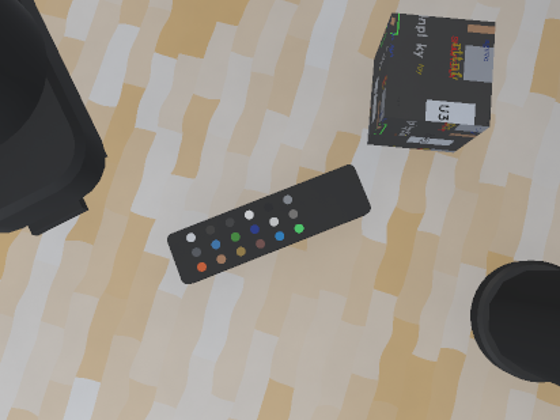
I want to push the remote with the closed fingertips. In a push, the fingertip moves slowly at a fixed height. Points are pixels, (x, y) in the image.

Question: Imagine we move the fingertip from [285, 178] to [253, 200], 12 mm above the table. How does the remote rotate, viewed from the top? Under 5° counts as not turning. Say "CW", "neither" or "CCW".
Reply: neither
